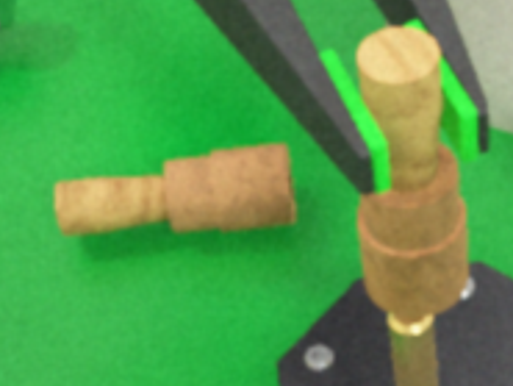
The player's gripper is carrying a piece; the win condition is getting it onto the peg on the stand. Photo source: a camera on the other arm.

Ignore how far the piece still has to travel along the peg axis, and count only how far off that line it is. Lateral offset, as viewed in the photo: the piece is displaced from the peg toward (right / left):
Right
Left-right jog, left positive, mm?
1.6 mm
